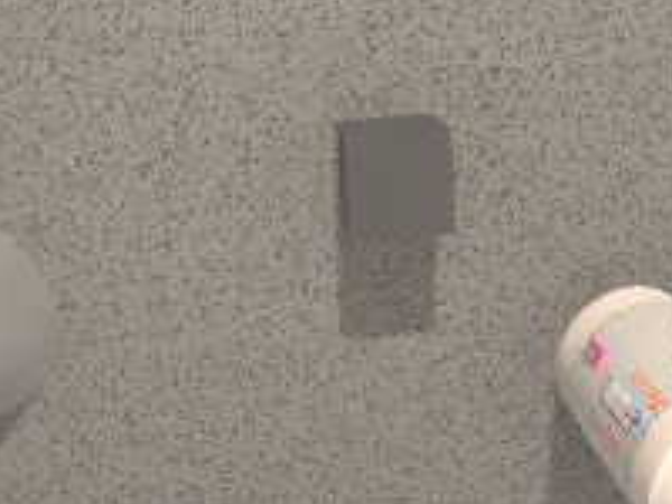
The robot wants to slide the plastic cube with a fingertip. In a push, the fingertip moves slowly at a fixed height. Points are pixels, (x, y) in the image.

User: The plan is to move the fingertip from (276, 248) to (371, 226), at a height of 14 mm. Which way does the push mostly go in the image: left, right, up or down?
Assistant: right

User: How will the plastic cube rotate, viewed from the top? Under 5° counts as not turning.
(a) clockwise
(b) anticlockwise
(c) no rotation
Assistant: b
